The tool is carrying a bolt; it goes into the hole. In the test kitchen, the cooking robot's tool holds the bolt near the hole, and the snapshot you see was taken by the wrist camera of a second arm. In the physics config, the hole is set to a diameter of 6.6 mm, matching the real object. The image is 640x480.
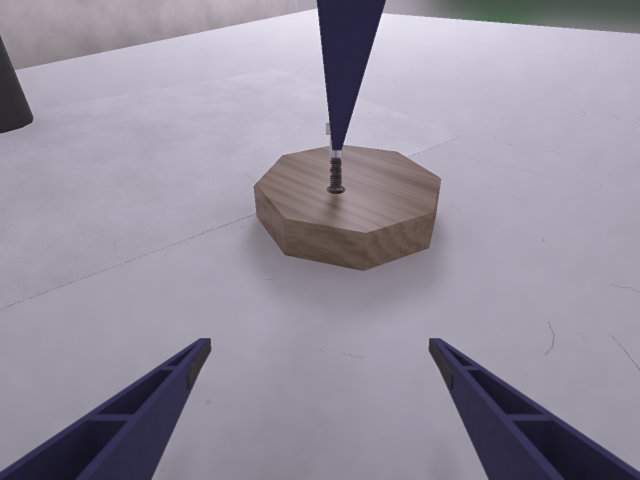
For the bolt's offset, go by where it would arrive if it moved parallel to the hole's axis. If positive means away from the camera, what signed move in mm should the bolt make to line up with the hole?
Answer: +5 mm
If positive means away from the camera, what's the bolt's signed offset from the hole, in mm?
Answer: -5 mm
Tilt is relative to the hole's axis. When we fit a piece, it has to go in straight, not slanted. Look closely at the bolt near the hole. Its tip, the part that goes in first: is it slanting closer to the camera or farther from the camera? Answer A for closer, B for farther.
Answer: A
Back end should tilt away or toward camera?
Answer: toward
